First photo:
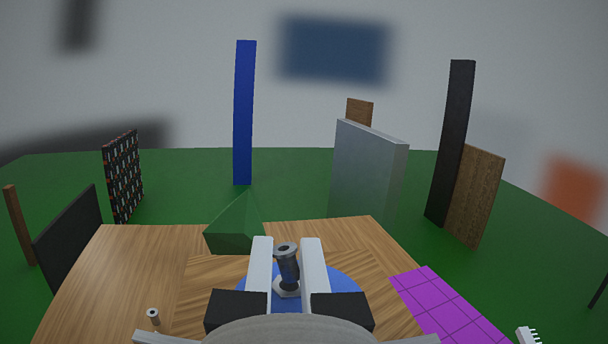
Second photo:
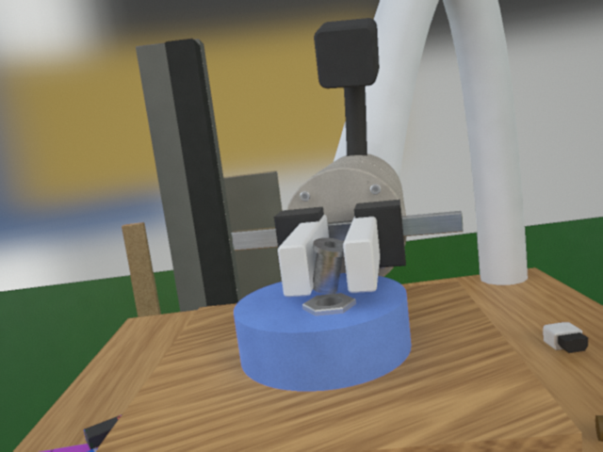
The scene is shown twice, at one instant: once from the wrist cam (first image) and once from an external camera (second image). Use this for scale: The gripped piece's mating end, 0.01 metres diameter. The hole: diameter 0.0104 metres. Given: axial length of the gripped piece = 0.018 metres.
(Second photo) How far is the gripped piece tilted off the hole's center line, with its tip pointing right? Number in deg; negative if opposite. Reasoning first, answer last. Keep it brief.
Tip at (324, 288)
10 mm back along its center line: (328, 264)
If it were straight, that would be at (321, 262)
The difference has a component of 6.3 px right
At about 2.66 px/mm, that's 6.3 / 2.66 = 2.4 mm
Its rear end leans asin(2.4 / 10) = 14° that way, so its tip points left
Answer: -14

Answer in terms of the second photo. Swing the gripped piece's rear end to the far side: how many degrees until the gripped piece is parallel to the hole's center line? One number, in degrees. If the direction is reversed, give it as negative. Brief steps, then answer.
If it were straight, the gripped piece would be seen about 73° from end-on
It's seen about 64° from end-on
Its rear end leans 73 - 64 = 9° to the near side, so its tip points to the far side
Answer: +9

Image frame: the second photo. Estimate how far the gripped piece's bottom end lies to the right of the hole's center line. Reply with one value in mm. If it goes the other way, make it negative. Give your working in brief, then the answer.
Tip at (324, 288), hole at (328, 301)
Gap along the axis ≈ 5.2 mm
Pushed straight in, it lands at (326, 301)
Its miss has a component of 2.5 px left
Scale that way ≈ 2.62 px/mm
Offset = 2.5 / 2.62 = 1.0 mm
Answer: -1.0

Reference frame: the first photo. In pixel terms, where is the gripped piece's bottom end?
(291, 277)

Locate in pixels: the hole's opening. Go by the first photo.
(289, 284)

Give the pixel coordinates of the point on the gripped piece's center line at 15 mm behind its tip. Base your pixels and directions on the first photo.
(285, 253)

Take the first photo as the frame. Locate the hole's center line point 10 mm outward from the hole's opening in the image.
(290, 270)

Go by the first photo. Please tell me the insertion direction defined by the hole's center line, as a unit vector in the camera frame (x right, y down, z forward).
[-0.07, 0.94, 0.33]

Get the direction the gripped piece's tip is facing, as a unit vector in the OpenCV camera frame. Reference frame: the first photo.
[0.20, 0.96, 0.22]

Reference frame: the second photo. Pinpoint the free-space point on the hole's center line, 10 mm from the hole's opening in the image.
(325, 276)

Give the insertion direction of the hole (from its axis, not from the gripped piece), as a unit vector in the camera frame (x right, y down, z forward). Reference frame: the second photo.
[0.12, 0.98, 0.17]

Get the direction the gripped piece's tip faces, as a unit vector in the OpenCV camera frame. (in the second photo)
[-0.12, 0.94, 0.33]

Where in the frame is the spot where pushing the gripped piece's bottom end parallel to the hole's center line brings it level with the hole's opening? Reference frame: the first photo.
(291, 284)
